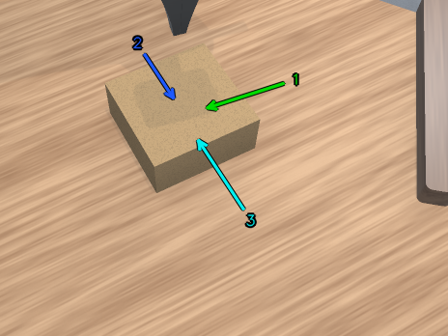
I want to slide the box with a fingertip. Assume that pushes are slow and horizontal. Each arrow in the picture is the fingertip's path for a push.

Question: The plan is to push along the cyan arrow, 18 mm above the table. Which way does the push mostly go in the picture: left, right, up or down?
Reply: up

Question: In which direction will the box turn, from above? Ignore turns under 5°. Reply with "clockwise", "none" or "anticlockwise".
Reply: none
